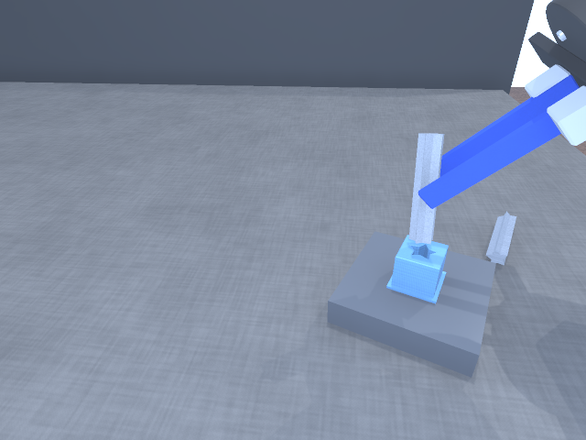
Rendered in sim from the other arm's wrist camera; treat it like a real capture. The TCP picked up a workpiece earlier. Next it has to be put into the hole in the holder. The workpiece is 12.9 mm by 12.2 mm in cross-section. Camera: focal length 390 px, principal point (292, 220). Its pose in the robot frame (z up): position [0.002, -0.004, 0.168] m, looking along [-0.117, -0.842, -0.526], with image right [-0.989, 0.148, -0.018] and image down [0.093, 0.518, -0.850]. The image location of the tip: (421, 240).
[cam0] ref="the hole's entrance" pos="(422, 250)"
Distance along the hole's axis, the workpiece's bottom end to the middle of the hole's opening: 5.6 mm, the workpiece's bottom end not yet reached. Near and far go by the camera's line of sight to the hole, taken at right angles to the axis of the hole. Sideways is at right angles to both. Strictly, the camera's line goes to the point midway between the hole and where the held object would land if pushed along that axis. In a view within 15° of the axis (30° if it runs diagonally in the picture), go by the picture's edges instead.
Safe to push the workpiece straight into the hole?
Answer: Not yet. Tilt the workpiece's tail end 5° to the right and 16° nearer to the camera, pivoting on its tip. Turn it 21° clockwise, as seen from its tail end. Shift the workpiece 1.6 mm to the right and 1.1 mm nearer to the camera. Then slide it straight in.
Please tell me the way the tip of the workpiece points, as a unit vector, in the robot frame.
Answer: [0.07, 0.28, -0.96]
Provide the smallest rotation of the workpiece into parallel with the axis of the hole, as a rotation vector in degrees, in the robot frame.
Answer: [-16, 4, 0]
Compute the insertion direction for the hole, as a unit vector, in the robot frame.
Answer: [0.00, 0.00, -1.00]
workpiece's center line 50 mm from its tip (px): (430, 148)
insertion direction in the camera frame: [0.02, 0.85, 0.53]
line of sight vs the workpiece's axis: 73°
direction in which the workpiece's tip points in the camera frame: [-0.01, 0.96, 0.26]
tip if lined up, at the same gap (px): (424, 242)
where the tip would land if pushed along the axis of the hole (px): (419, 249)
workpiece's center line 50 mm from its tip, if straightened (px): (437, 155)
